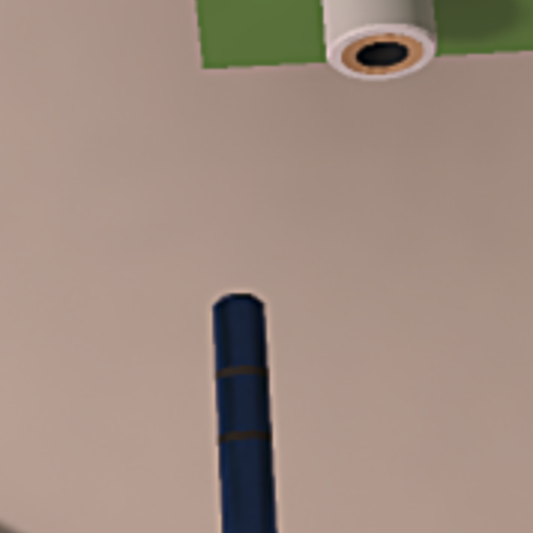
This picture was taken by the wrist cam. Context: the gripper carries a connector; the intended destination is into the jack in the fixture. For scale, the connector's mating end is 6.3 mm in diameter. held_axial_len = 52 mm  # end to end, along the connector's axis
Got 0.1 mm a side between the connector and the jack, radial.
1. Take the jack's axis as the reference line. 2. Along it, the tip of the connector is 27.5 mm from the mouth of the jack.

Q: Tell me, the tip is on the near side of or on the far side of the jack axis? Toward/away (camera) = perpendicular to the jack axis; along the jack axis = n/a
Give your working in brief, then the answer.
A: Tip at [238, 298], jack at [382, 54]
Gap along the axis ≈ 27.5 mm
Pushed straight in, it lands at [227, 93]
Its miss has a component of 26.6 px to the far side
Scale that way ≈ 3.86 px/mm
Offset = 26.6 / 3.86 = 6.9 mm
So: far side
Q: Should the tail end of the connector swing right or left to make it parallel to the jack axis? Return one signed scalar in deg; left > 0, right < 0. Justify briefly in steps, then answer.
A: Tip at [238, 298]
20 mm back along its center line: [246, 466]
If it were straight, that would be at [246, 463]
The difference has a component of 0.7 px left
At about 8.77 px/mm, that's 0.7 / 8.77 = 0.1 mm
Its tail end leans asin(0.1 / 20) = 0° that way
So: 0
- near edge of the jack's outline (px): [382, 41]
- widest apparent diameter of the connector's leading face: 37 px
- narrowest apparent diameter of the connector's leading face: 10 px
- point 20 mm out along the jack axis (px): [396, 205]
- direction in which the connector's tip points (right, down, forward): [-0.05, -0.94, 0.34]
